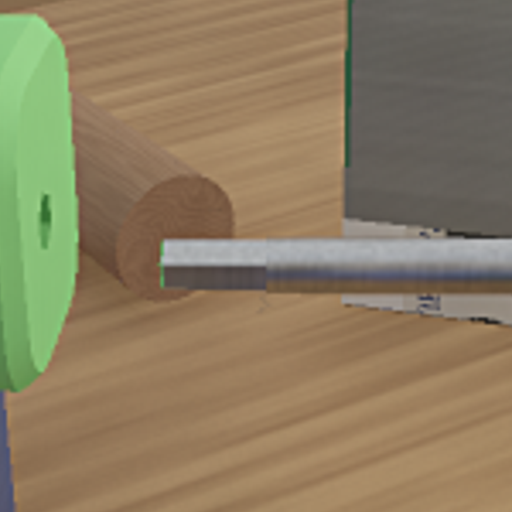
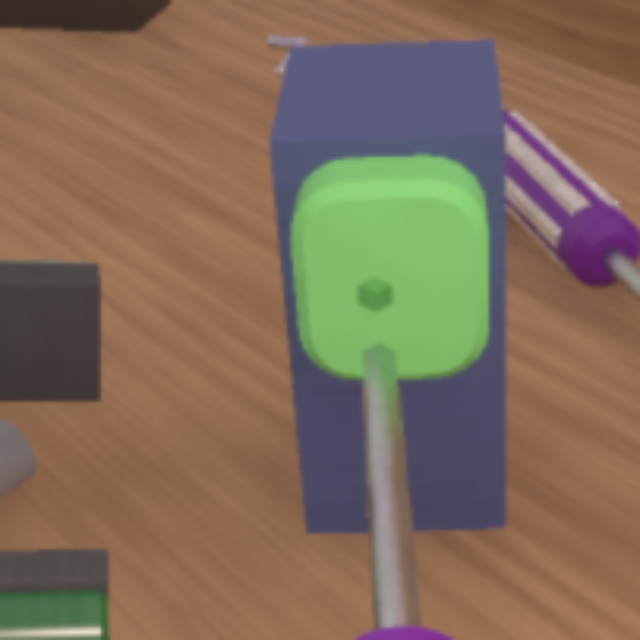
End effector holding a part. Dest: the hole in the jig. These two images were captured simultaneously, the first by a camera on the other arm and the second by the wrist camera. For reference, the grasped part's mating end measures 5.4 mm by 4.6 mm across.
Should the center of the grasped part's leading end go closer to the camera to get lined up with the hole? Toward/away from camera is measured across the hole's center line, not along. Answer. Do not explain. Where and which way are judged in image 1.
Yes

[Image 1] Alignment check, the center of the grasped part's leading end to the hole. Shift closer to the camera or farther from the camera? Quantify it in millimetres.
3 mm closer

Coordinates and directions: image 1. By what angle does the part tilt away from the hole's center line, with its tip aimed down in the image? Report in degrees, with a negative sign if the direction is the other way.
2

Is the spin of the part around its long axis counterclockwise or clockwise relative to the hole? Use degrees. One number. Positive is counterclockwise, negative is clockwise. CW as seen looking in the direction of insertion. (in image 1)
-2

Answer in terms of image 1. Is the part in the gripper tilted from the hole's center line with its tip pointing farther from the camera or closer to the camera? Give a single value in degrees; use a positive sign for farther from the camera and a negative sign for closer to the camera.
-3

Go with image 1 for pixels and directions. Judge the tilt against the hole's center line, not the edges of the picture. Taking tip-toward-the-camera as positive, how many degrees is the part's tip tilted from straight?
3 degrees
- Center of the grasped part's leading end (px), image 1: [161, 265]
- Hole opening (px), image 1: [45, 221]
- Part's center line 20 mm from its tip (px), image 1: [373, 266]
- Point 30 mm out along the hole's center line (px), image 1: [364, 229]
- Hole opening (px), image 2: [374, 294]
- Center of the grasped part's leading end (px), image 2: [378, 358]
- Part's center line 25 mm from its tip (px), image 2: [385, 450]
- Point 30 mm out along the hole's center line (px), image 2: [368, 396]
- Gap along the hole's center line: 11 mm
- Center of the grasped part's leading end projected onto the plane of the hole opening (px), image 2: [380, 323]
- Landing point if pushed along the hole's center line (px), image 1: [49, 262]
